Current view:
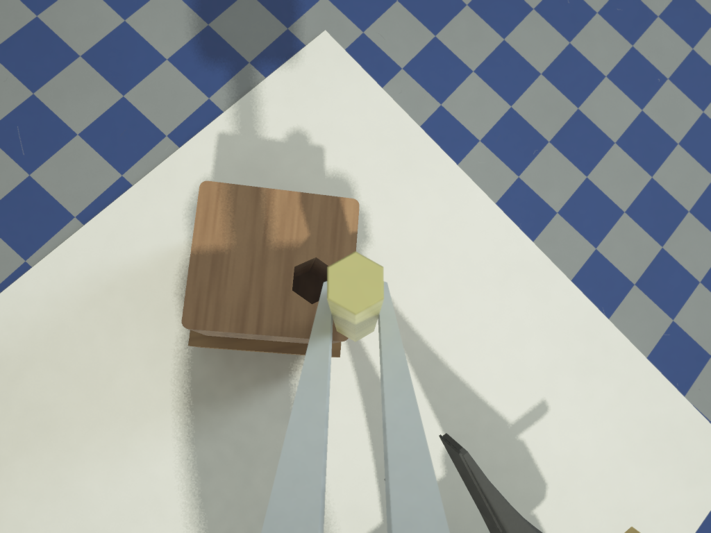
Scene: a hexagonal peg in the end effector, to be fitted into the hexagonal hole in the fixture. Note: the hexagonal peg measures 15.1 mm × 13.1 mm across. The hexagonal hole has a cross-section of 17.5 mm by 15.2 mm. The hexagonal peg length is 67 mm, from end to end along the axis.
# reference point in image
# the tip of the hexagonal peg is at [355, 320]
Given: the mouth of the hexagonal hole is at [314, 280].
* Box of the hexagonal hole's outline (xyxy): [292, 258, 335, 303]
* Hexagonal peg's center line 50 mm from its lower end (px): [355, 295]
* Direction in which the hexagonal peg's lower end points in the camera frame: [0.00, 0.23, 0.97]
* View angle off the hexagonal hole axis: 9.4°
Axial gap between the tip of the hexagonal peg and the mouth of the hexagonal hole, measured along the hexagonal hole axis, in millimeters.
Can't tell exactly from nearly end-on: probably 0 to 15 mm. A side view would help.
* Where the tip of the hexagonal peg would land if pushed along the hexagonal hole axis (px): [352, 321]
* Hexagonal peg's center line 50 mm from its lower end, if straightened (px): [386, 308]
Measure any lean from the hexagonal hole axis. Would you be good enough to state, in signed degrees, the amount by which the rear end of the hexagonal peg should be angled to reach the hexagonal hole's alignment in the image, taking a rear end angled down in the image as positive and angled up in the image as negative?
+3.7°
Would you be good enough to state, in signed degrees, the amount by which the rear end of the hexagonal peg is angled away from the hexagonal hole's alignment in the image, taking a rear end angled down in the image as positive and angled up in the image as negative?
-3.7°
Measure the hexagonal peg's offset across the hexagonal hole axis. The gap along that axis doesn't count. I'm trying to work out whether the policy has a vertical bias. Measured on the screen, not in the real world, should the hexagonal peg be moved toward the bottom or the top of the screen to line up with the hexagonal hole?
Top
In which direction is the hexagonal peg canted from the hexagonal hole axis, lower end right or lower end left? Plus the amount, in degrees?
Right, 9.3°
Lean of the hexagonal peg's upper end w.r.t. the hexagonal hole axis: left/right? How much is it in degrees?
Left, 9.3°
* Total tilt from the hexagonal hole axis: 10.0°
